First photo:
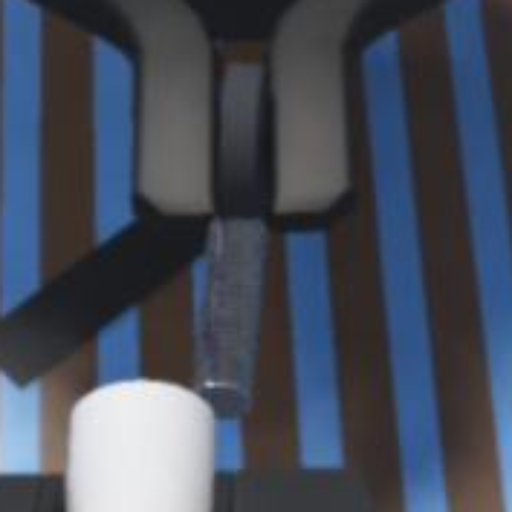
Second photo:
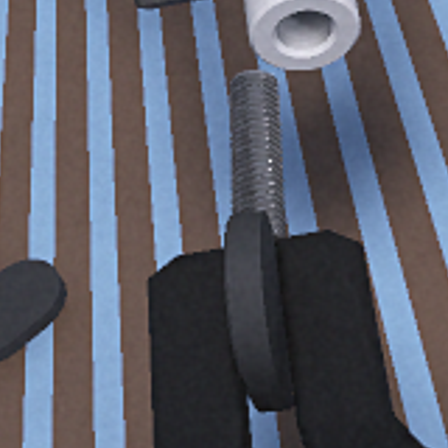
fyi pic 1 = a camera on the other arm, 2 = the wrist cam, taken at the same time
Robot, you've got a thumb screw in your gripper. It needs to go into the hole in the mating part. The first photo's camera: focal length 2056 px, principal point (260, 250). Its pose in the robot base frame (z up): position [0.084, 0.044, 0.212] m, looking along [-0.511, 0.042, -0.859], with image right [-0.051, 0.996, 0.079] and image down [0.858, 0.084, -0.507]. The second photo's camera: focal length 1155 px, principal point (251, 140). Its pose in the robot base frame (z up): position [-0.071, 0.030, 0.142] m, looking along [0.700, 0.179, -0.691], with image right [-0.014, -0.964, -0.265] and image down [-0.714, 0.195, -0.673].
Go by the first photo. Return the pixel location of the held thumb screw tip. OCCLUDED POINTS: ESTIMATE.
(220, 403)
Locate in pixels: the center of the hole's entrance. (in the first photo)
(143, 417)
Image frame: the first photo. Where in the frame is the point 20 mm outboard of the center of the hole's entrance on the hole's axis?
(149, 209)
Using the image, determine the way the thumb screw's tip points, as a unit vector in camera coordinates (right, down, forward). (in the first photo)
[-0.07, 0.76, -0.65]
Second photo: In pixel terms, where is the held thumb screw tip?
(254, 84)
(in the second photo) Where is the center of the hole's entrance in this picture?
(305, 34)
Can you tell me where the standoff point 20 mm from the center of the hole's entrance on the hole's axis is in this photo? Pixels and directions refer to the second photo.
(332, 196)
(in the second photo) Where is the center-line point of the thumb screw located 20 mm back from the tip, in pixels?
(259, 263)
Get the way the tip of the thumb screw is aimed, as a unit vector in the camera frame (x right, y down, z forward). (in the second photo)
[-0.02, -0.82, 0.57]
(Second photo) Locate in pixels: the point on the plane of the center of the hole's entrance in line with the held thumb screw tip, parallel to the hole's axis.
(251, 63)
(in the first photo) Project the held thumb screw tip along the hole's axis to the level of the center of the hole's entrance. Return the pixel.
(220, 434)
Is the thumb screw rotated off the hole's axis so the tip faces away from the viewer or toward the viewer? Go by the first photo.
Toward
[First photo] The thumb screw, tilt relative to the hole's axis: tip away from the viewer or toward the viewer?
Toward
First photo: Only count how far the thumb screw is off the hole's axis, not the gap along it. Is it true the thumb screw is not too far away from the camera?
No
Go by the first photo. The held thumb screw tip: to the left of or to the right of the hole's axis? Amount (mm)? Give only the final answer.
5.9 mm right
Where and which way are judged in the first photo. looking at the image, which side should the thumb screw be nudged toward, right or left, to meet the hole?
left
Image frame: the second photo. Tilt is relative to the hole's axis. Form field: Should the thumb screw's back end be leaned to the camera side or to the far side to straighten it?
The back end should be leaned 5° to the camera side.
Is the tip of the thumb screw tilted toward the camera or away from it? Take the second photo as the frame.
toward
